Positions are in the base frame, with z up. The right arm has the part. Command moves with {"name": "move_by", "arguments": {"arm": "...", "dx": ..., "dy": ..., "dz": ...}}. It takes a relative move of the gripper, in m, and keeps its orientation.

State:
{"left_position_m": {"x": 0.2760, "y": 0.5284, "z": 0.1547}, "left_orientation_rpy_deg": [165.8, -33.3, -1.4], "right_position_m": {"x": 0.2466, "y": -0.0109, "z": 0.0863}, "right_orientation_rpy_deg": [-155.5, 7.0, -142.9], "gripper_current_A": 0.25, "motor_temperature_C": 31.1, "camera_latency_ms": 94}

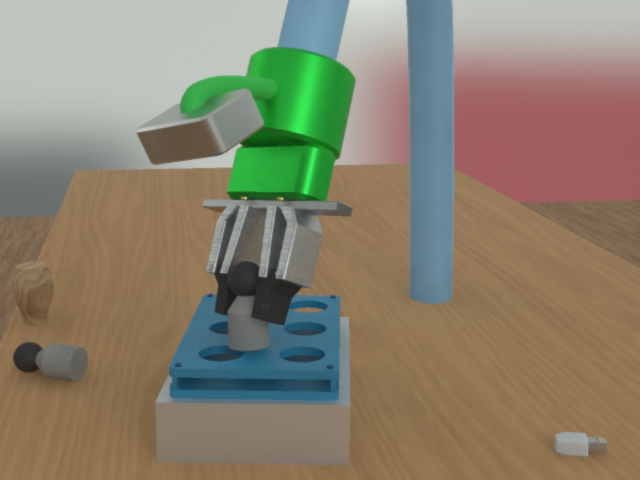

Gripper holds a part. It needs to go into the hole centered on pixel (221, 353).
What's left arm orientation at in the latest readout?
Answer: [165.8, -33.3, -1.4]
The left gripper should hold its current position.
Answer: {"name": "move_by", "arguments": {"arm": "left", "dx": 0.0000, "dy": 0.0000, "dz": 0.0000}}
